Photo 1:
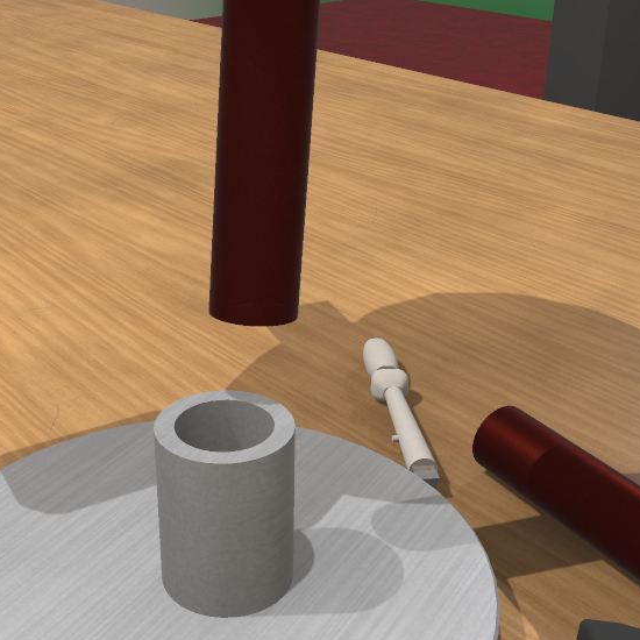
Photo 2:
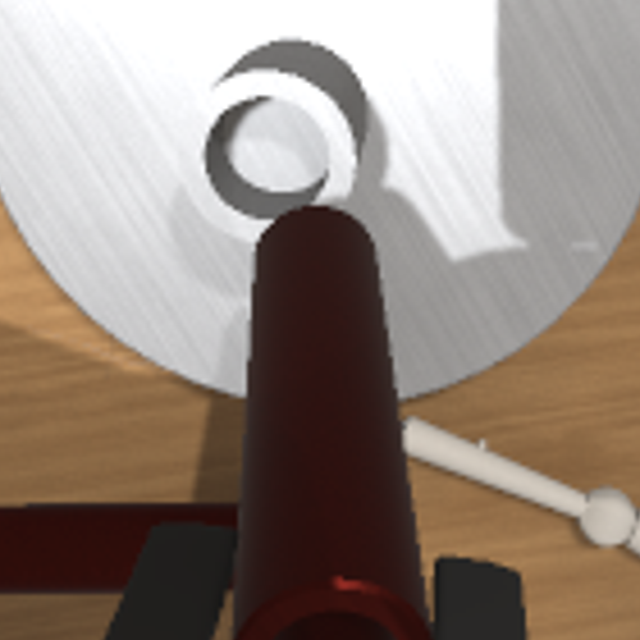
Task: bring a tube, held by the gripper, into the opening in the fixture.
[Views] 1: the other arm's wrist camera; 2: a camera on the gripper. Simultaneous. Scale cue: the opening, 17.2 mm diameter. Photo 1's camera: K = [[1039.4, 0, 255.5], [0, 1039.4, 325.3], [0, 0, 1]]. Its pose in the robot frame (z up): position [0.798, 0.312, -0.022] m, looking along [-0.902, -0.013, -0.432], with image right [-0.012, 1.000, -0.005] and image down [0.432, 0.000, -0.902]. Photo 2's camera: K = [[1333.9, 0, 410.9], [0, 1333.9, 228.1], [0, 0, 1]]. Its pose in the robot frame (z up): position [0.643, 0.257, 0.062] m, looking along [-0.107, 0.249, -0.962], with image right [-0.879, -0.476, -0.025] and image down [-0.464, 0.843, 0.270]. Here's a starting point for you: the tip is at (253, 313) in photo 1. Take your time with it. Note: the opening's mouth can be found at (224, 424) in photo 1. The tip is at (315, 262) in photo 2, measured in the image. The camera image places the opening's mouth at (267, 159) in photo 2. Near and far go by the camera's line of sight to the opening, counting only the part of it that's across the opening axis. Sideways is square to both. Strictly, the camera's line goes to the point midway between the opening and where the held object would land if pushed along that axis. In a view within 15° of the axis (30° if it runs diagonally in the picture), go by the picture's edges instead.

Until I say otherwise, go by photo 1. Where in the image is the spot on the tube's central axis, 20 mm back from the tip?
(260, 199)

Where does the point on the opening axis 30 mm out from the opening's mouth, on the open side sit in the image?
(220, 261)

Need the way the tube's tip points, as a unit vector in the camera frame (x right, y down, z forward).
[-0.06, 0.96, 0.29]

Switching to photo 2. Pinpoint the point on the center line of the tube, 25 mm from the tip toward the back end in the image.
(319, 357)

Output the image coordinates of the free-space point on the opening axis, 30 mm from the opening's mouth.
(233, 217)

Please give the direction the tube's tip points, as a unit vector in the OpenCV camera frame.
[-0.08, -0.39, 0.92]

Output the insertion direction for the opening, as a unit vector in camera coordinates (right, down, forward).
[0.03, -0.27, 0.96]

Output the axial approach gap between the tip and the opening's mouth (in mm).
16

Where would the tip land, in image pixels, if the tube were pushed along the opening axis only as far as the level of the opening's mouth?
(326, 228)

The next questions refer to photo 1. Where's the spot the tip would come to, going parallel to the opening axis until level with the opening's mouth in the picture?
(253, 391)

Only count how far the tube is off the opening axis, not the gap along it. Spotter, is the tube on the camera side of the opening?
No

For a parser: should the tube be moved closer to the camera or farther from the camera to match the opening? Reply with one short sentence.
It should be moved closer to the camera.

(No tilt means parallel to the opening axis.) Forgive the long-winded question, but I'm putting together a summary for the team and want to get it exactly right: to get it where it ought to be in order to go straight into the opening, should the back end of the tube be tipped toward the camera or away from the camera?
Toward

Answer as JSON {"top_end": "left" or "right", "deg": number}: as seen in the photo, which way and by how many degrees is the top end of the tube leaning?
{"top_end": "right", "deg": 4}

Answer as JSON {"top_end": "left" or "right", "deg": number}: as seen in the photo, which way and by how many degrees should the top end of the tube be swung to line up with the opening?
{"top_end": "left", "deg": 4}
